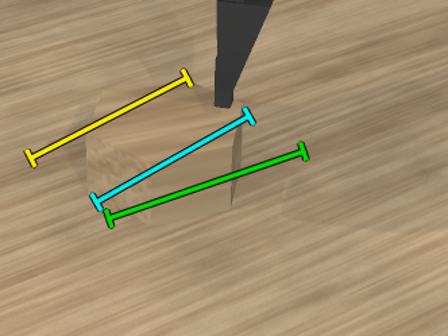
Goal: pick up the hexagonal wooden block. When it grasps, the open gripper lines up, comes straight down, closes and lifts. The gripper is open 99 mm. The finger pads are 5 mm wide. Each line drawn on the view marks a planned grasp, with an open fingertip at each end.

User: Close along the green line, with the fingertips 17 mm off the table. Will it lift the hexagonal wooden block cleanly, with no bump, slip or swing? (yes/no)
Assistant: no
